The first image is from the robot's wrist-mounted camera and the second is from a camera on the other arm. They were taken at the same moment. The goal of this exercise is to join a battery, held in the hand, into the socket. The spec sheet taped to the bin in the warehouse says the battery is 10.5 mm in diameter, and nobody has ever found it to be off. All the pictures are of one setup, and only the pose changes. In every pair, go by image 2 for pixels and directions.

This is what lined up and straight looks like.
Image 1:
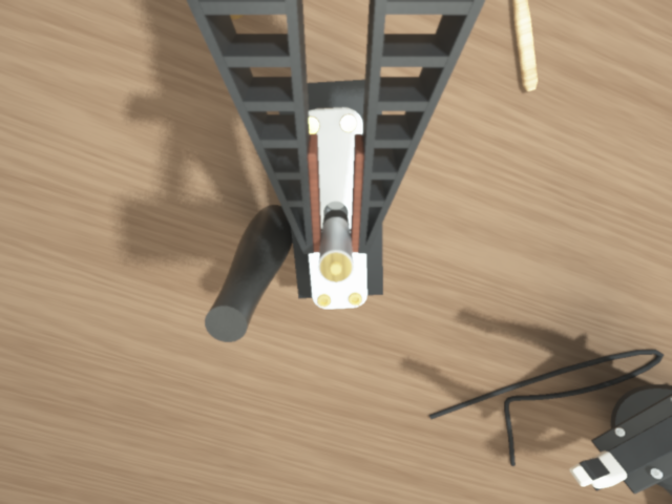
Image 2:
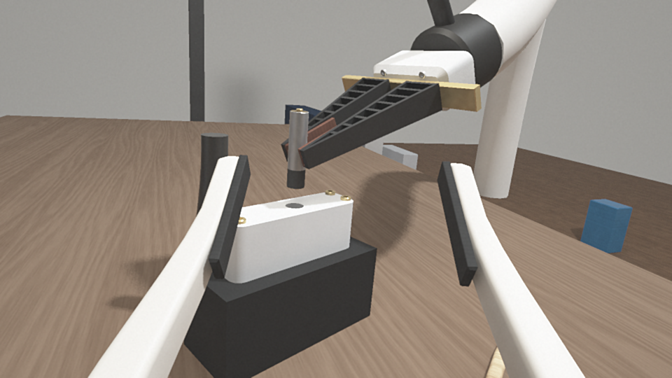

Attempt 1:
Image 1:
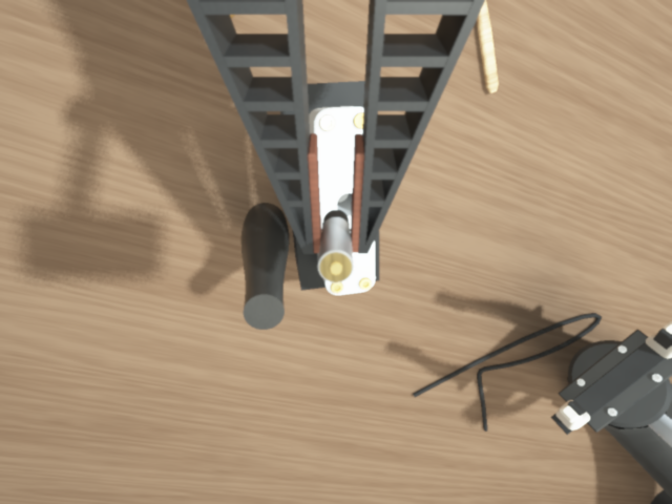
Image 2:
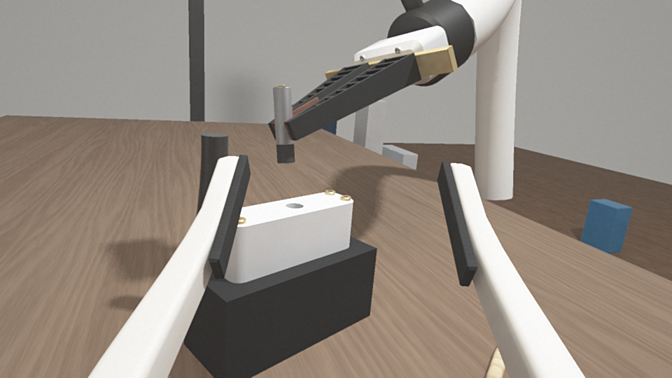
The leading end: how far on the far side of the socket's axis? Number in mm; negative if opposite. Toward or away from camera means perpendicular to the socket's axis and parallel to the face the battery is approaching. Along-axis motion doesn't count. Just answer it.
8
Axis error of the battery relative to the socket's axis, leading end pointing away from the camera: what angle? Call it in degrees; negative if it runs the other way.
-8

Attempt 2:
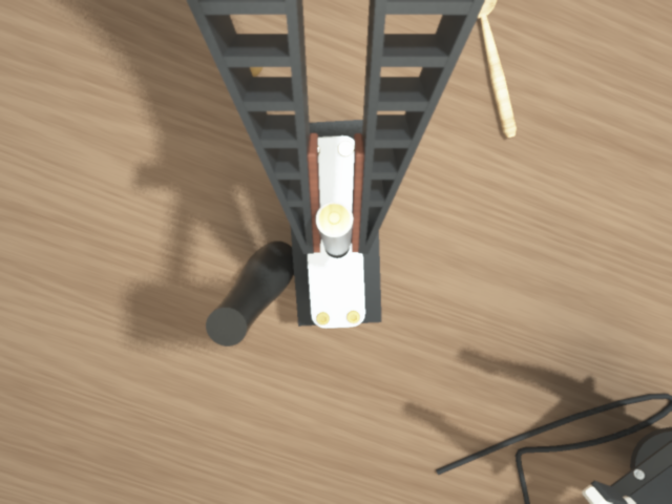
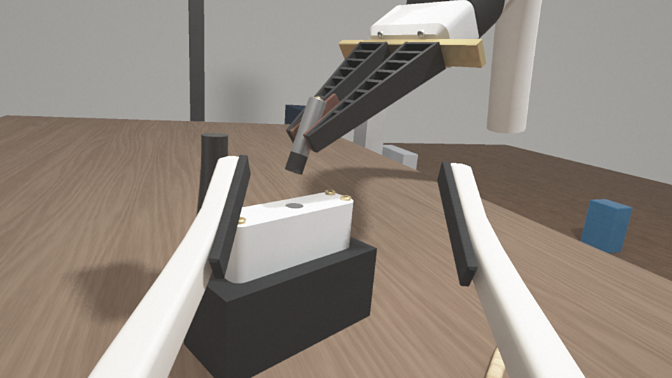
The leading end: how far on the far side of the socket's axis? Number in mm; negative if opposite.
-3
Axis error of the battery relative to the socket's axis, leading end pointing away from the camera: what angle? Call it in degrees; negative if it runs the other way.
-13

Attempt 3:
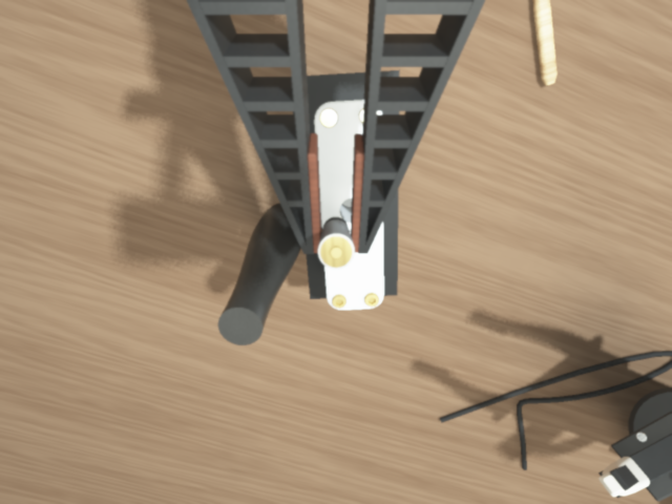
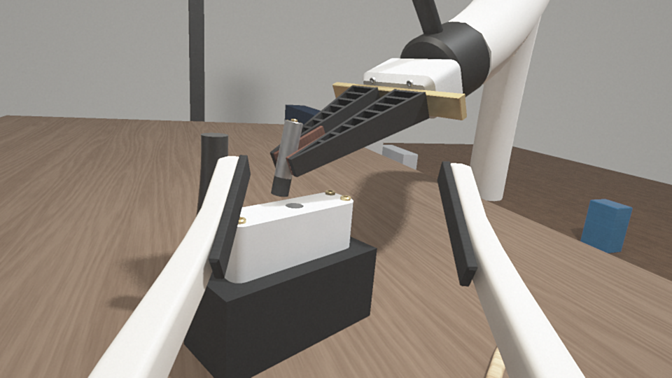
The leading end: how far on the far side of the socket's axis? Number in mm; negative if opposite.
2
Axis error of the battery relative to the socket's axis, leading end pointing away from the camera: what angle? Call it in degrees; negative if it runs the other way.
-6
